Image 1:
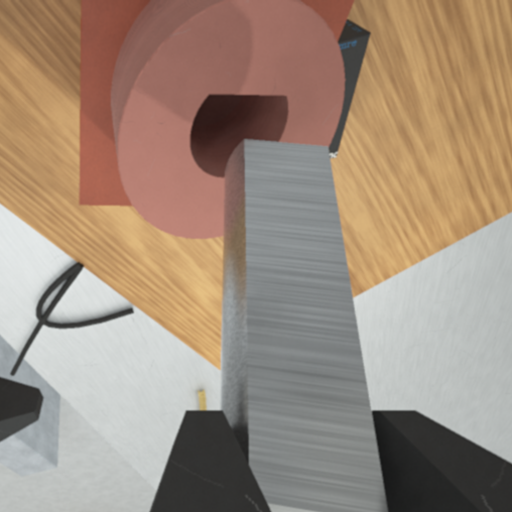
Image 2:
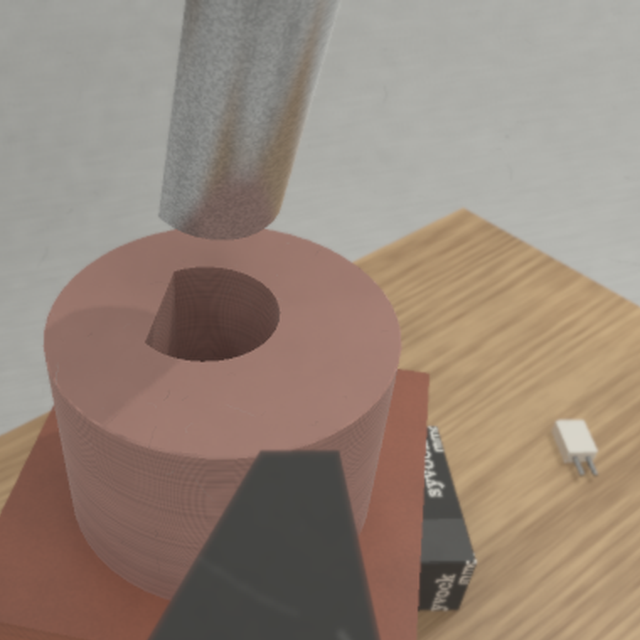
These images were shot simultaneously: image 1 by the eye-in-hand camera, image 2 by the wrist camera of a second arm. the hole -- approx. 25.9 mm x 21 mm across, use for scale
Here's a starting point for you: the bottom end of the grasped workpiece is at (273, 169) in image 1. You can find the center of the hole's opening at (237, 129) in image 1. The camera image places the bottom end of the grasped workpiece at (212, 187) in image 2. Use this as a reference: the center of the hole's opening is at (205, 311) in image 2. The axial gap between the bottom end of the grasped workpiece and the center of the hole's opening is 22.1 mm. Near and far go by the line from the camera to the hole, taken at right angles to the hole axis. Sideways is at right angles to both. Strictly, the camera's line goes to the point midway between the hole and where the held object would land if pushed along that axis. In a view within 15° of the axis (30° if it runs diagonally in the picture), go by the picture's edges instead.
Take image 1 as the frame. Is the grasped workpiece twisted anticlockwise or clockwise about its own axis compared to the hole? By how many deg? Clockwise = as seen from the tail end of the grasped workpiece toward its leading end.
anticlockwise, 1°
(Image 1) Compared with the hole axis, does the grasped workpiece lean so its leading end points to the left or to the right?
right
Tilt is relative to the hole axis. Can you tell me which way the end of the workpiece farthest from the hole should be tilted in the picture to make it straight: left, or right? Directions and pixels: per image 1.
Right
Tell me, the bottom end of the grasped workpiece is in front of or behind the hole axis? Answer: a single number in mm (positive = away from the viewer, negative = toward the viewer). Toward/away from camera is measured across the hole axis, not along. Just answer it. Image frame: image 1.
3.0
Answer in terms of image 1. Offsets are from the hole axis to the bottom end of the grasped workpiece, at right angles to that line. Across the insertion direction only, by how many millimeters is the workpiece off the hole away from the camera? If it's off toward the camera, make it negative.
+3.0 mm
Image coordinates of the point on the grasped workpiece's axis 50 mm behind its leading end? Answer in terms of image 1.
(284, 340)
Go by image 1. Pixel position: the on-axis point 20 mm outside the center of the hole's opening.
(257, 162)
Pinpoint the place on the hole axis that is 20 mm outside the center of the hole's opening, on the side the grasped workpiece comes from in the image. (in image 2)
(204, 211)
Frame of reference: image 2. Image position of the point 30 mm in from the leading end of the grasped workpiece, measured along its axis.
(246, 10)
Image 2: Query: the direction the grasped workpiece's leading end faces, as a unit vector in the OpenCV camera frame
[-0.13, 0.54, 0.83]
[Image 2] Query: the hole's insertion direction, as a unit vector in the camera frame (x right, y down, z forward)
[0.01, 0.70, 0.71]
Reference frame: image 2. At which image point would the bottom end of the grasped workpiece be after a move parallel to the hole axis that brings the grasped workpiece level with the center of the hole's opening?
(212, 298)
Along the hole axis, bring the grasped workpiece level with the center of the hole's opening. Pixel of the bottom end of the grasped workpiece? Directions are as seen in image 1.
(250, 131)
